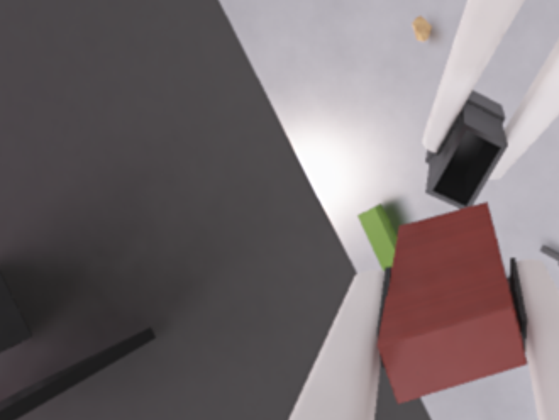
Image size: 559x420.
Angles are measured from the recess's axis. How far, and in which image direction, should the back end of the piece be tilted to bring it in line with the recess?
2° to the left
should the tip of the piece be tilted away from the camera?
no
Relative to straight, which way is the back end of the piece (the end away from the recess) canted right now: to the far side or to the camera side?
Camera side
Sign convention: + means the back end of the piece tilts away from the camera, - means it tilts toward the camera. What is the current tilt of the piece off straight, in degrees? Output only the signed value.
-5
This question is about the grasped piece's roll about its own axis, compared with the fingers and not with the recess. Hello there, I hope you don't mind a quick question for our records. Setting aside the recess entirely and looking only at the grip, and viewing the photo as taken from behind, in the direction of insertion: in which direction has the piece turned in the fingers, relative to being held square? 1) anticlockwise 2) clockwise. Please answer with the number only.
1
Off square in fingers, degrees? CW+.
-13°
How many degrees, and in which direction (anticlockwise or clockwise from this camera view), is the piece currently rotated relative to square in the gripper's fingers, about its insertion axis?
13°, anticlockwise
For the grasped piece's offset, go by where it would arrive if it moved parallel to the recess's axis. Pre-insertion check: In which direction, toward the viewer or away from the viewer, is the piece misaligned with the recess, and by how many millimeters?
Away from the viewer, 3.2 mm
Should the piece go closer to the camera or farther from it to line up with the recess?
Closer
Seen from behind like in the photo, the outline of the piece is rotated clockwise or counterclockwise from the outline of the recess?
clockwise
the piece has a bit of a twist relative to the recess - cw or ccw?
cw
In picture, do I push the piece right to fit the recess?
Yes
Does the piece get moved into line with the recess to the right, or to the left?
right
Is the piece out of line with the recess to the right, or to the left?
left
